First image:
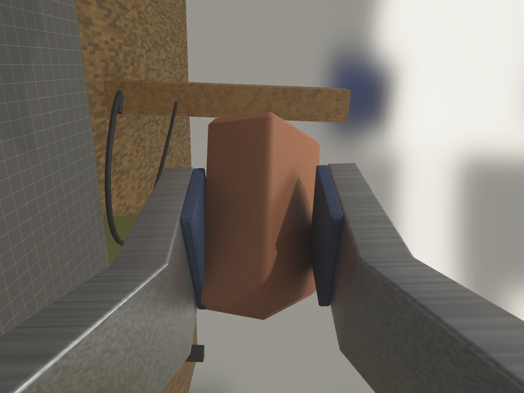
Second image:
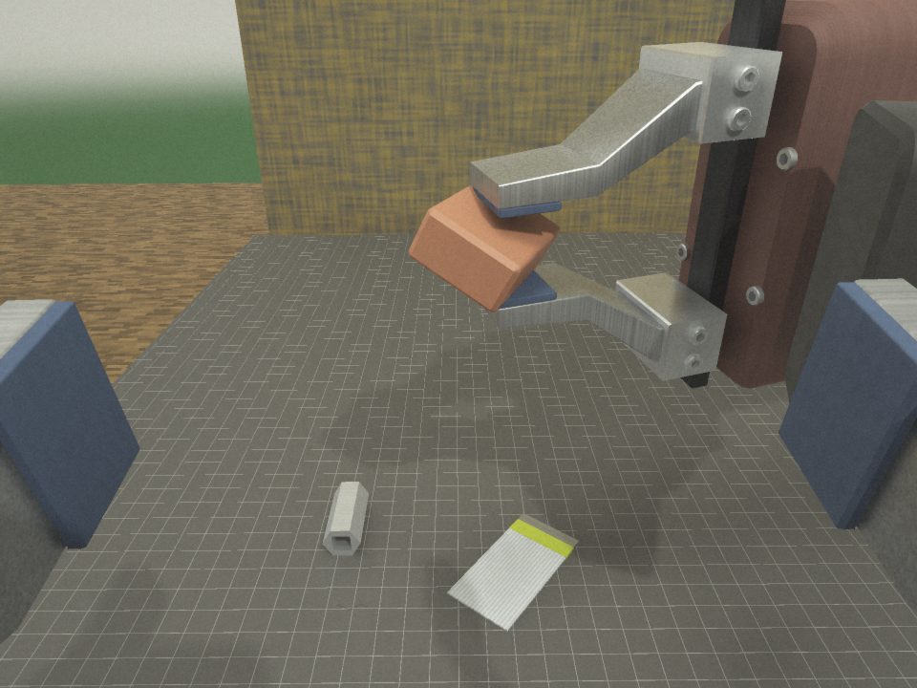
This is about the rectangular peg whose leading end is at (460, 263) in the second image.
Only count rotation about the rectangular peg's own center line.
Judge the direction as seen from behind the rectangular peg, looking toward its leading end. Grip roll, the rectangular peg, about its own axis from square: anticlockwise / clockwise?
anticlockwise
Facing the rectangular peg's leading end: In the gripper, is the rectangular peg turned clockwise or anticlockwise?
clockwise
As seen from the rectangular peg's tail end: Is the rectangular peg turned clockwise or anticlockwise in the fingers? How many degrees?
anticlockwise, 28 deg
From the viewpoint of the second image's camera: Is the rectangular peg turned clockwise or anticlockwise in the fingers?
clockwise
